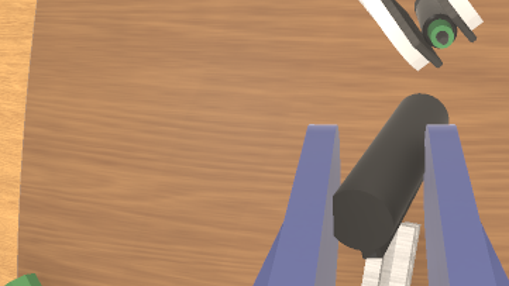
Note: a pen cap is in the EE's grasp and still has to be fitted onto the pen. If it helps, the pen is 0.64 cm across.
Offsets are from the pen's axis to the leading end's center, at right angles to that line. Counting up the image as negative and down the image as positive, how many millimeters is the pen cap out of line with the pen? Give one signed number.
+4.4 mm
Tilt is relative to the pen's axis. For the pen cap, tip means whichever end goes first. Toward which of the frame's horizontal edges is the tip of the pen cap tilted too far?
Toward the top edge
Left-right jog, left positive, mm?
-7.7 mm
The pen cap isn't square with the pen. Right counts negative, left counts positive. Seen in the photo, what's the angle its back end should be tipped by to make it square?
-16°
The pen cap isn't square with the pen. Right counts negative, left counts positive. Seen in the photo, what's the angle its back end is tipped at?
16°
